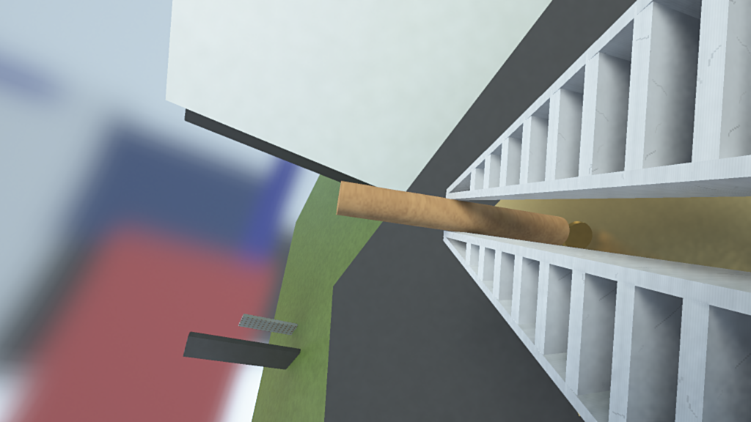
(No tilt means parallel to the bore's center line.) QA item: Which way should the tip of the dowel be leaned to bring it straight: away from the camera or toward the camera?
The tip should be leaned 6° away from the camera.
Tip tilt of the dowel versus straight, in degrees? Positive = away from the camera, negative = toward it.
-6°
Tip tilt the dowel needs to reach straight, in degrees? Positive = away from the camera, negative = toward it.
+6°
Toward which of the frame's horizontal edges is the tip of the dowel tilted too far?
Toward the top edge
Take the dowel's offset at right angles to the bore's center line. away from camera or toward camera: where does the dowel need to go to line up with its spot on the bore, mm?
toward camera, 1.6 mm
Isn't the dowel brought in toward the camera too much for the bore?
No
